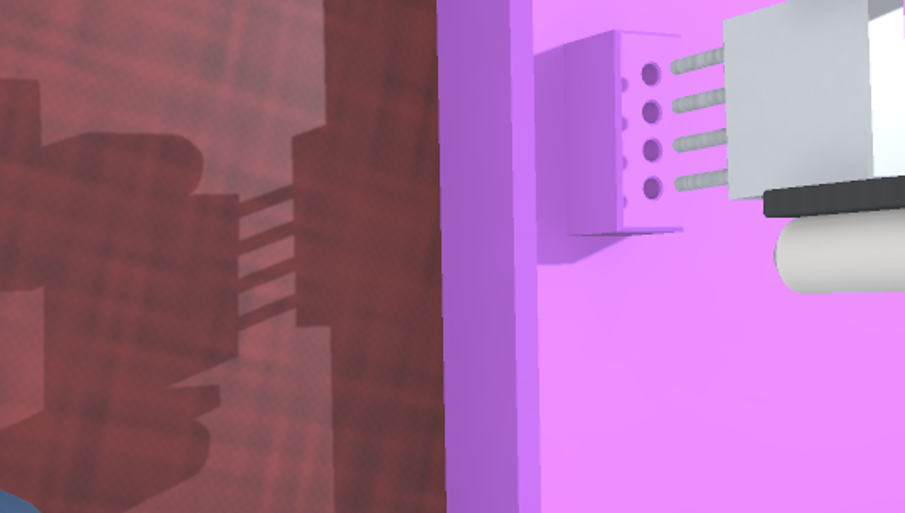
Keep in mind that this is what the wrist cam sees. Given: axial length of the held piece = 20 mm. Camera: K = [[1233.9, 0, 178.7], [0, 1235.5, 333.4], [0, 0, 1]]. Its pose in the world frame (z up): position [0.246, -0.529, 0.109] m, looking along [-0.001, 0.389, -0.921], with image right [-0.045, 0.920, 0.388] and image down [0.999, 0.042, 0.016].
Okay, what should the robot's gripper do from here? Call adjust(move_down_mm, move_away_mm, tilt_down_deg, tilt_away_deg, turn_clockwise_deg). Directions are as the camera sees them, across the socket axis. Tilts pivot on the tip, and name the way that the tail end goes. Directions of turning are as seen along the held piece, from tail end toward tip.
adjust(0.1, 0.1, 1, -1, 0)
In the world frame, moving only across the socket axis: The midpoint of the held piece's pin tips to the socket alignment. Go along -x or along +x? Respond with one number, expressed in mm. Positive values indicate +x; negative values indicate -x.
0
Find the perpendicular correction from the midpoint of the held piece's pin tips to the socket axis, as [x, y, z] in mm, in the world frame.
[0.1, 0.1, 0.0]
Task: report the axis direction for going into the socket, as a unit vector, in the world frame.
[0.00, 0.00, -1.00]
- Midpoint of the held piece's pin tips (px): x=677, y=125
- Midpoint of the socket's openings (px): x=652, y=131
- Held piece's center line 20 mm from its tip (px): x=883, y=81
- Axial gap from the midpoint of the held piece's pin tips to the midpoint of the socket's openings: 3 mm
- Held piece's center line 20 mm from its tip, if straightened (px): x=880, y=88
